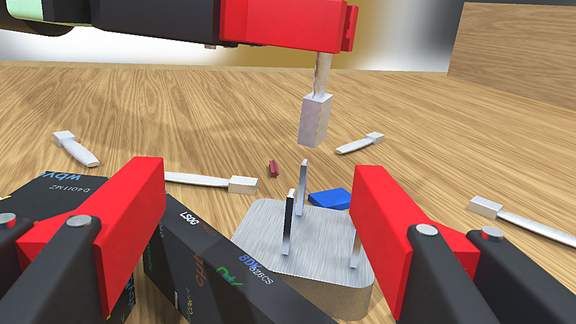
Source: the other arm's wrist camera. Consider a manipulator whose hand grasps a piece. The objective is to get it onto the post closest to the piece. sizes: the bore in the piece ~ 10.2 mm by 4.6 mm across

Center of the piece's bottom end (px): [311, 141]
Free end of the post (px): [292, 191]
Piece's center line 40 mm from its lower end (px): [324, 56]
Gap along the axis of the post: 30.6 mm
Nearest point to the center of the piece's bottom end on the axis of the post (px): [297, 136]
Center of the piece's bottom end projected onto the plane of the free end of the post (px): [305, 197]
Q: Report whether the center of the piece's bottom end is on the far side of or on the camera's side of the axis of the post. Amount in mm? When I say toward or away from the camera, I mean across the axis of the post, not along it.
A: Camera's side, 5.1 mm
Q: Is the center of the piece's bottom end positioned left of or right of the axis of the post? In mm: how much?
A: Right, 7.1 mm
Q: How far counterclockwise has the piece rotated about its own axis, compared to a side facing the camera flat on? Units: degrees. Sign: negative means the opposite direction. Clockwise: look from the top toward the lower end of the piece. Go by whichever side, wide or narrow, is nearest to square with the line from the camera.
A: -19
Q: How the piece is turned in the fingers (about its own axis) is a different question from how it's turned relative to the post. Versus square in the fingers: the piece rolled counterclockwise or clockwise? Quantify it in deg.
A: Clockwise, 4°
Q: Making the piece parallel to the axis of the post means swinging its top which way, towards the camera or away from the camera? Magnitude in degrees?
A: Away, 4°
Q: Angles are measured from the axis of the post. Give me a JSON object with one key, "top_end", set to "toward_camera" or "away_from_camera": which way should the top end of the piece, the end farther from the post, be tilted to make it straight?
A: {"top_end": "away_from_camera"}
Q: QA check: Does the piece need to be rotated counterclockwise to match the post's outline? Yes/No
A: Yes
